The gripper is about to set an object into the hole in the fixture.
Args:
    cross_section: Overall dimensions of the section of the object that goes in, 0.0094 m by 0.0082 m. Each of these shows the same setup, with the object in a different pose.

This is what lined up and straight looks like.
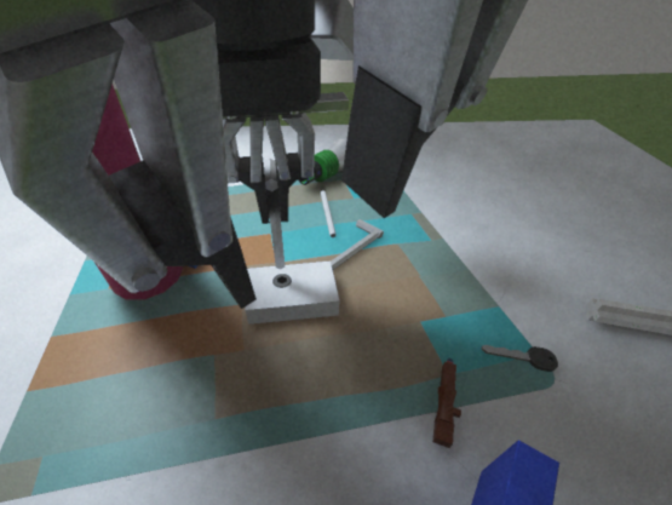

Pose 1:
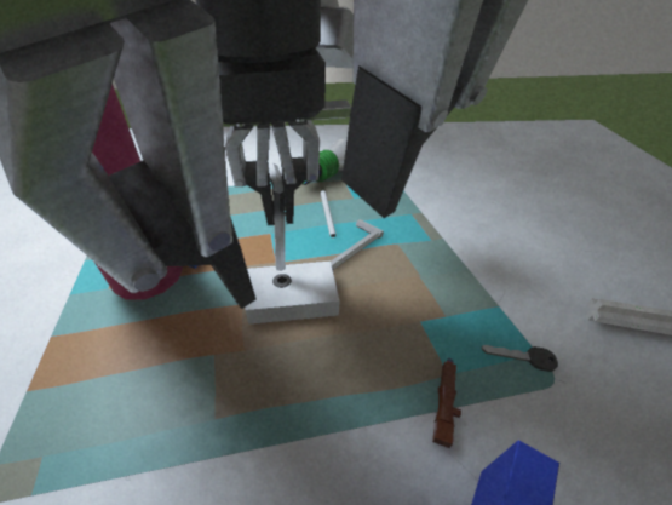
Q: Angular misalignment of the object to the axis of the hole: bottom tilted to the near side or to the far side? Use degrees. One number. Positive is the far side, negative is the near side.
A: -2
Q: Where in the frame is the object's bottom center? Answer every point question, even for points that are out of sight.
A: (280, 268)

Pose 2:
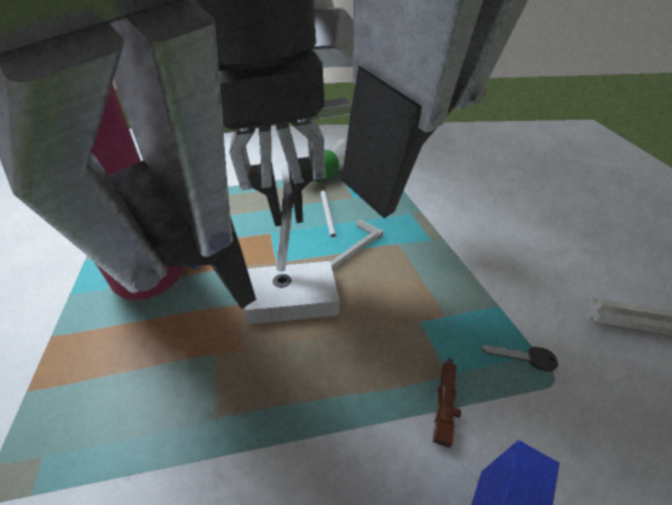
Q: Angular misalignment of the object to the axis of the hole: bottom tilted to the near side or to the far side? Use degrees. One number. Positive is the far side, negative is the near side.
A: -4
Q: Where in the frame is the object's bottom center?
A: (280, 269)

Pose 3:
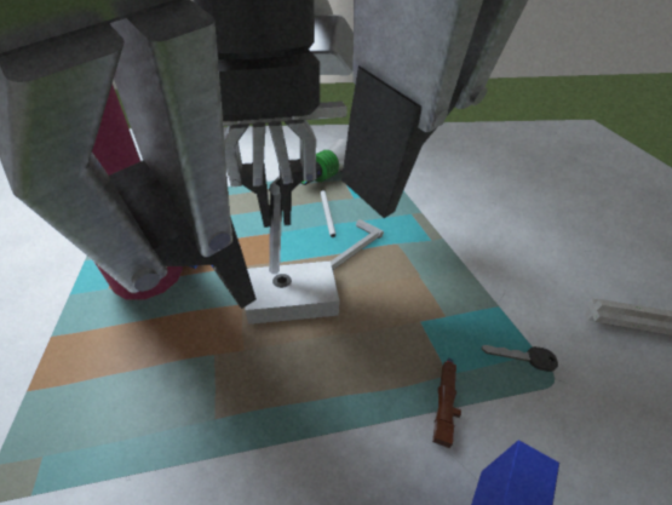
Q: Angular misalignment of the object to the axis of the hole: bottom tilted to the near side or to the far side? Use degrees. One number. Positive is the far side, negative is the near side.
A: -3
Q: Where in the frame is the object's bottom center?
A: (274, 271)

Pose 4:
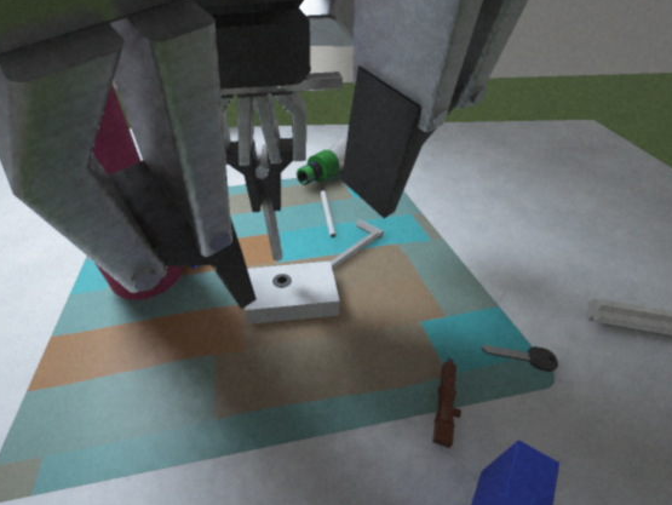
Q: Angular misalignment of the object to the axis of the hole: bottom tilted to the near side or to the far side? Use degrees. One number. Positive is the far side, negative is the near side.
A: 1
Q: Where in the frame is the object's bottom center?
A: (278, 258)

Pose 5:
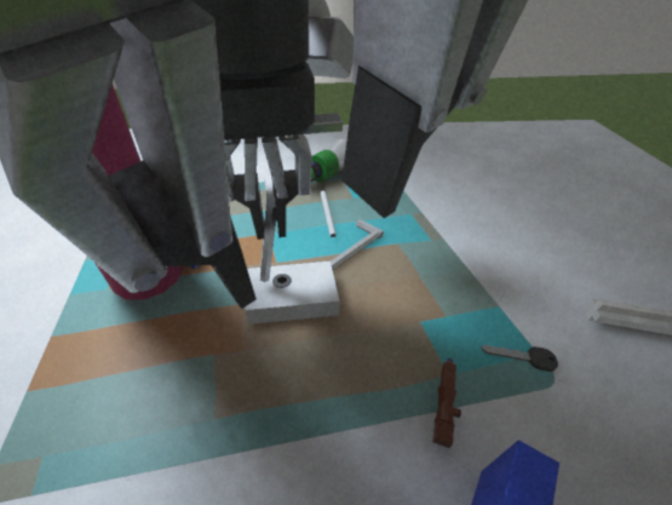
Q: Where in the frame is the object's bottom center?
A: (264, 279)
